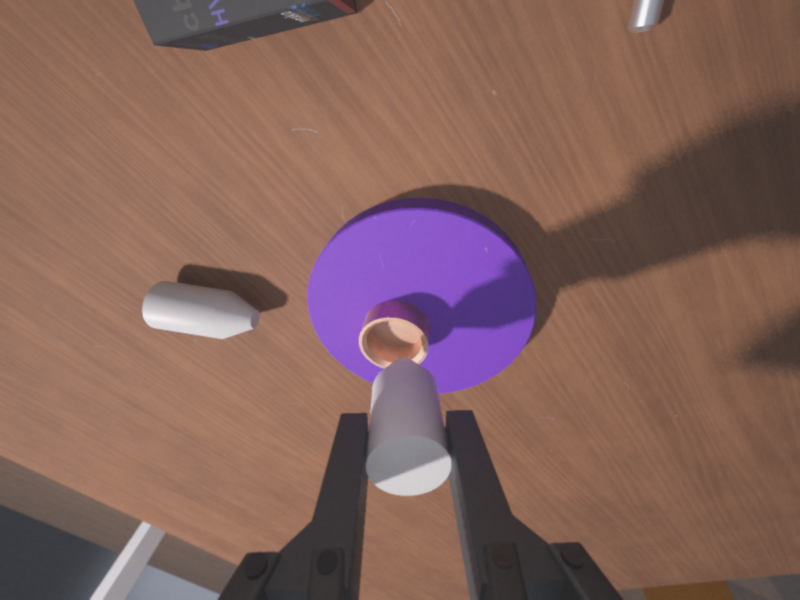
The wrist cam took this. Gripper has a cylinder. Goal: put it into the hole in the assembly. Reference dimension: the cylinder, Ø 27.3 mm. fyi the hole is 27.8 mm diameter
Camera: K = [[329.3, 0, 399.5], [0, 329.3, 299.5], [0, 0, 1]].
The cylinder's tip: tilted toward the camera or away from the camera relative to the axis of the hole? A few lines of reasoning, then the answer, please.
Tip at (403, 366)
50 mm back along its center line: (408, 455)
If it were straight, that would be at (388, 471)
The difference has a component of 15.1 px toward the camera
At about 1.6 px/mm, that's 15.1 / 1.6 = 9.4 mm
Its tail end leans asin(9.4 / 50) = 11° that way, so its tip points away from the camera
Answer: Away
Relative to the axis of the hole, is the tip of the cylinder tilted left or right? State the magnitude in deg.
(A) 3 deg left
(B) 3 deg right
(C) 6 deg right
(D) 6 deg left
D
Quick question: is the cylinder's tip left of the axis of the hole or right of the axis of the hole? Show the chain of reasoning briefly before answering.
Tip at (403, 366), hole at (393, 345)
Gap along the axis ≈ 11.0 mm
Pushed straight in, it lands at (405, 350)
Its miss has a component of 13.3 px right
Scale that way ≈ 2.01 px/mm
Offset = 13.3 / 2.01 = 6.6 mm
Answer: Right
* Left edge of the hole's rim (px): (365, 340)
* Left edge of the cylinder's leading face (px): (392, 365)
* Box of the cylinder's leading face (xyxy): [392, 357, 414, 375]
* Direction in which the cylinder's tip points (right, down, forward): [-0.02, -0.41, 0.91]
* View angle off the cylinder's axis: 36 deg
